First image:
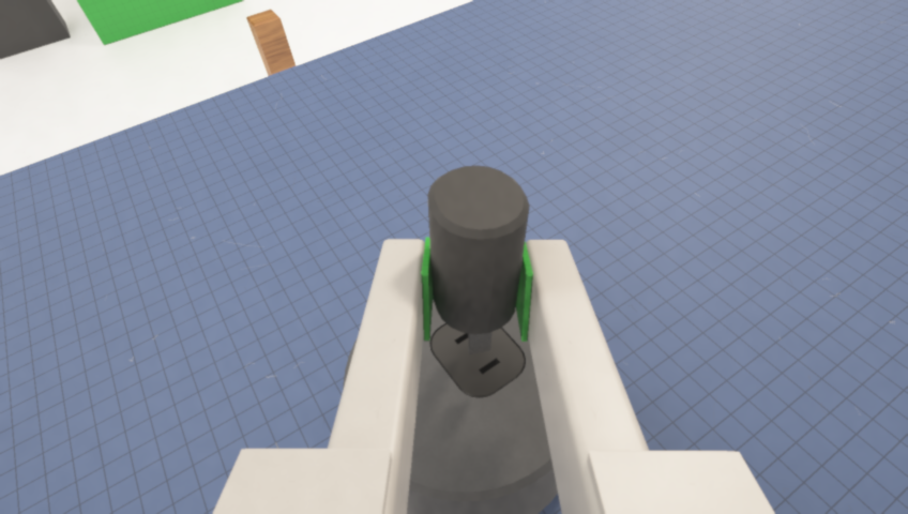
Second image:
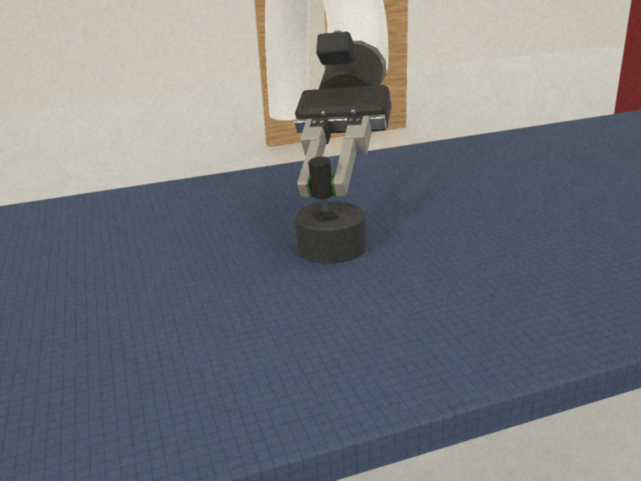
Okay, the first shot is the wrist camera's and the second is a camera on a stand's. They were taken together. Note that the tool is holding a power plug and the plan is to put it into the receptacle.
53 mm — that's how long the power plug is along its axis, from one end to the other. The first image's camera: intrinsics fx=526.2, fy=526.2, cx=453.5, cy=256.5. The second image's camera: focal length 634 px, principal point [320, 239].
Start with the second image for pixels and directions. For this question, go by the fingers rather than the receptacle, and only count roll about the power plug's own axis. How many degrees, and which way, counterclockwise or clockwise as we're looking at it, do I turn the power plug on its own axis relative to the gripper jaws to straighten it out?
17 degrees clockwise
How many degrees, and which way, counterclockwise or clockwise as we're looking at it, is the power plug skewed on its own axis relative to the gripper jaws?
17 degrees counterclockwise
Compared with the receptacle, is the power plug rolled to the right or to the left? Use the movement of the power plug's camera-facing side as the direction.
Left
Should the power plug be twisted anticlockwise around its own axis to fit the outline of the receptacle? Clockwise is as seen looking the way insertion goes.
Yes
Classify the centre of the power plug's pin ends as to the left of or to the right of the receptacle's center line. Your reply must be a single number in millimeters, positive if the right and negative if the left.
+0.6
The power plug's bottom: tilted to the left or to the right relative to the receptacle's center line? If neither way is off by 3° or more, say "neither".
Right
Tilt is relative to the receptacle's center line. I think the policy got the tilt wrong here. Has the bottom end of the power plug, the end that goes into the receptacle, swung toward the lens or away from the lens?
away
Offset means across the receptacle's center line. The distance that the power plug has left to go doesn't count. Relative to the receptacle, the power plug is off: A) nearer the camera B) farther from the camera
A
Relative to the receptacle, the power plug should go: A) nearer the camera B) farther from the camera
B
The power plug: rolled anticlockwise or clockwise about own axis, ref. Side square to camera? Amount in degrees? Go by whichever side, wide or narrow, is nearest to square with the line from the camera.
Unclear from this view: probably between 8° clockwise and 25° anticlockwise. A closer look or another angle would help.
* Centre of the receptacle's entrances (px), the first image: [476, 351]
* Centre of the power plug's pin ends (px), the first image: [472, 333]
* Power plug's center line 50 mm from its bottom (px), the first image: [477, 205]
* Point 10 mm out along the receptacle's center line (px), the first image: [475, 333]
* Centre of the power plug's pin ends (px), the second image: [325, 209]
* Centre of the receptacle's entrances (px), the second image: [325, 216]
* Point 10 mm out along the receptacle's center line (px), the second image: [324, 207]
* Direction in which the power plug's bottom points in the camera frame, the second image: [0.12, 0.88, 0.45]
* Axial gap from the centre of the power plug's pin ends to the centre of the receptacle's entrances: 8.1 mm
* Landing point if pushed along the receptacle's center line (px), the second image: [325, 216]
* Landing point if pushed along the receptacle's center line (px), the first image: [473, 347]
